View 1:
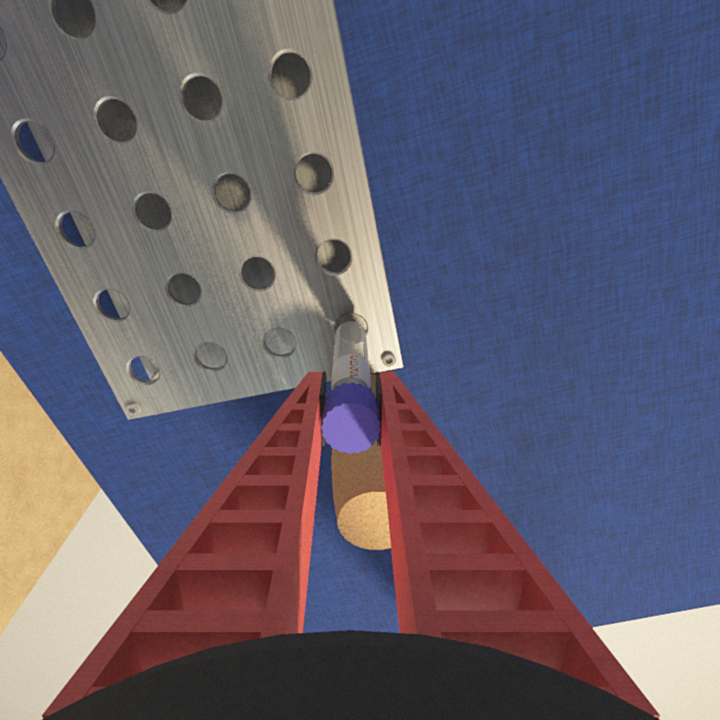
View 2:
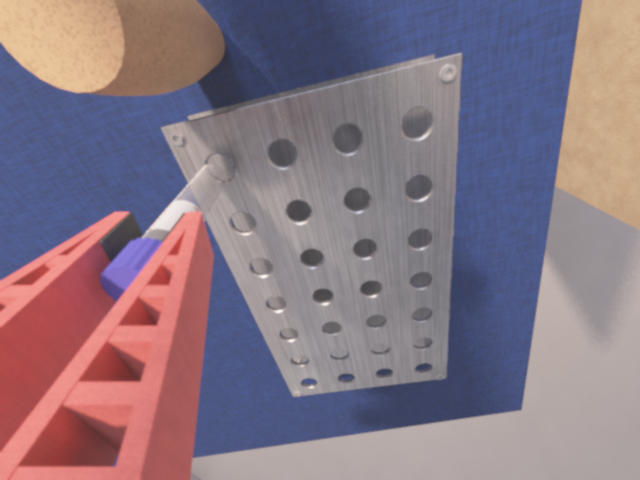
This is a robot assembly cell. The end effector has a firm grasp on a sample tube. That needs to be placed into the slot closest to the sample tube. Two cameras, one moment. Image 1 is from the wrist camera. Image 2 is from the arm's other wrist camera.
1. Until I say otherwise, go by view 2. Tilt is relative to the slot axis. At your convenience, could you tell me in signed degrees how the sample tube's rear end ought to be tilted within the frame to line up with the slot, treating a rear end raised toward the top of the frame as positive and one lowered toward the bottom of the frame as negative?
+4°

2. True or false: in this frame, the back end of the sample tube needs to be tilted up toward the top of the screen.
True

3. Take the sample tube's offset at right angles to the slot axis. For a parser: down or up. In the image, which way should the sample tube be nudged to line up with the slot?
up

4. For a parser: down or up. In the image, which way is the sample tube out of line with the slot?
down

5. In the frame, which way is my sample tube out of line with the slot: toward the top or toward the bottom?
bottom
